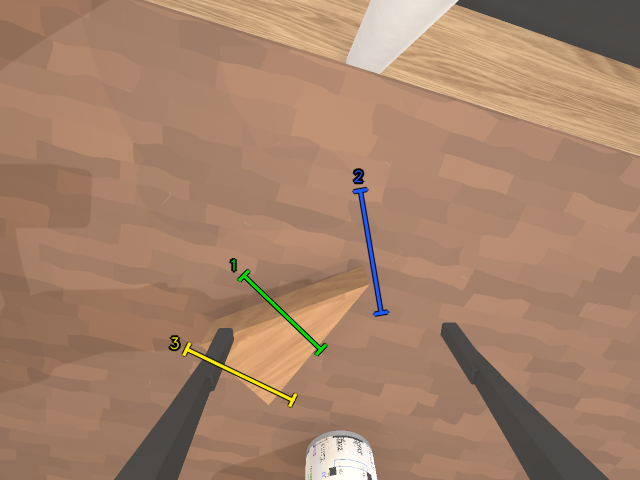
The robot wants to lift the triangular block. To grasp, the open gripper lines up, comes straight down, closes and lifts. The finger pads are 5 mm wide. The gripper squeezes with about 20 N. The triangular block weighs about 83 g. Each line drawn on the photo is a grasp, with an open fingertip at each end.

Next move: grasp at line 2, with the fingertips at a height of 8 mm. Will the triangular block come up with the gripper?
No
